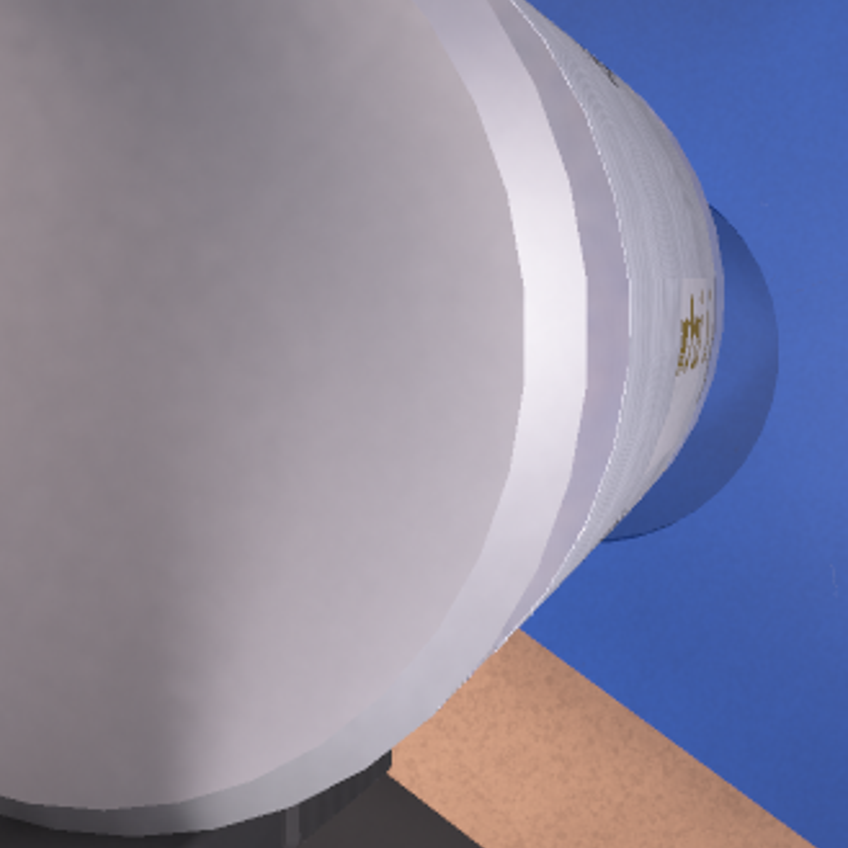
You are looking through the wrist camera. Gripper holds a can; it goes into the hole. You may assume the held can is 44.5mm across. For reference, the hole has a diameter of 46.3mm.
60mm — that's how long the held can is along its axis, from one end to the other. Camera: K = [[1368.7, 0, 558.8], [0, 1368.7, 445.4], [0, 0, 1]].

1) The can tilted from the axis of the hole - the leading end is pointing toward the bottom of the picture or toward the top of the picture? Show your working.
Leading end at (458, 301)
50 mm back along its center line: (160, 322)
If it were straight, that would be at (154, 223)
The difference has a component of 98.7 px toward the bottom of the picture
At about 21.14 px/mm, that's 98.7 / 21.14 = 4.7 mm
Its tail end leans asin(4.7 / 50) = 5° that way, so its leading end points toward the top of the picture
So: Up
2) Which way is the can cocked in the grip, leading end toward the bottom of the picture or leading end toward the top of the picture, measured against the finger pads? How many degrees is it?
Up, 3°
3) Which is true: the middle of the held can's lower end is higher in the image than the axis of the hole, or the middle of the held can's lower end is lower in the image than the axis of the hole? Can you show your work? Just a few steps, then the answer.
Leading end at (458, 301), hole at (587, 353)
Gap along the axis ≈ 54.3 mm
Pushed straight in, it lands at (586, 333)
Its miss has a component of 20.1 px toward the top of the picture
Scale that way ≈ 8.23 px/mm
Offset = 20.1 / 8.23 = 2.4 mm
So: Higher
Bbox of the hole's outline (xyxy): [406, 163, 778, 542]
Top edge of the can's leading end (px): (450, 50)
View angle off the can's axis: 16°
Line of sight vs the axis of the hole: 11°
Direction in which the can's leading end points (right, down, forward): [0.21, -0.12, 0.97]
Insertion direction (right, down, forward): [0.21, -0.03, 0.98]
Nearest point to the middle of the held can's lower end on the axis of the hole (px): (459, 330)
